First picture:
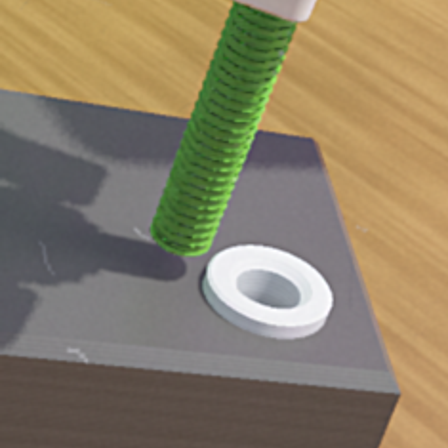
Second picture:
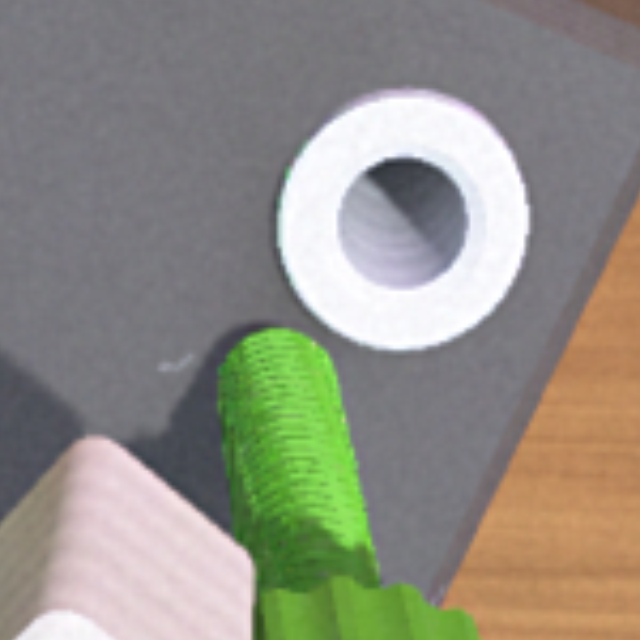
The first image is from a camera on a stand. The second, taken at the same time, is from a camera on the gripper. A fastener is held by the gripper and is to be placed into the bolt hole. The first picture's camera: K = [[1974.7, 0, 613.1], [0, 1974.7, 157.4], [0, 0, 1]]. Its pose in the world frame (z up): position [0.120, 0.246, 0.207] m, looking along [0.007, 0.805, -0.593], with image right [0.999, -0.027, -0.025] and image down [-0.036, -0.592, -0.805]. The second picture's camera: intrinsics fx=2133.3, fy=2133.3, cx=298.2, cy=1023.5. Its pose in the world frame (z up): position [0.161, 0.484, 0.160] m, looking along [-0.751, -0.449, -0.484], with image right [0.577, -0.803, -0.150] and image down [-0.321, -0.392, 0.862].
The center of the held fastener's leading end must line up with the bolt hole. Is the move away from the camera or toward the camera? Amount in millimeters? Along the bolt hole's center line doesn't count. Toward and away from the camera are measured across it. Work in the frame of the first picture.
Toward, 0.1 mm
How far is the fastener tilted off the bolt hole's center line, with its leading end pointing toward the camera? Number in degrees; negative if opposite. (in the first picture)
-4.1
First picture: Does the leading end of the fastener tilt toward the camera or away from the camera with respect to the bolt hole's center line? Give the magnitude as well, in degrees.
Away, 4.1 degrees
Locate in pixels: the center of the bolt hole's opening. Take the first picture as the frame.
(270, 282)
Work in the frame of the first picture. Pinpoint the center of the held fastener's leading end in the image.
(179, 237)
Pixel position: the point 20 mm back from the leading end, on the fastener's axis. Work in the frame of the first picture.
(227, 111)
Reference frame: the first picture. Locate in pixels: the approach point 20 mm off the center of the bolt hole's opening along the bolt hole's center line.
(318, 152)
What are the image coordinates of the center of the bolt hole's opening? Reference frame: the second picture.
(403, 230)
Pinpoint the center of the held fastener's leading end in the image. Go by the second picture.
(276, 384)
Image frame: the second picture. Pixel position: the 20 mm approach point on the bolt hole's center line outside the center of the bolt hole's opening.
(415, 346)
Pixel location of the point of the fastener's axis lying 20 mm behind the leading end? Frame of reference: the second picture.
(299, 521)
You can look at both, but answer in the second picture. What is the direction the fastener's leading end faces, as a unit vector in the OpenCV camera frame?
[-0.08, -0.63, 0.77]
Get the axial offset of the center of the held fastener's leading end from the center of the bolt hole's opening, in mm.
2.2 mm
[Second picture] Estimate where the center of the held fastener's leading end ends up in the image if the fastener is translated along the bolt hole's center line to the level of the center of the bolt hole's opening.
(276, 371)
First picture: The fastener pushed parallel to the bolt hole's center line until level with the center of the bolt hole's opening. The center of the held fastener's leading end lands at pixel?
(175, 251)
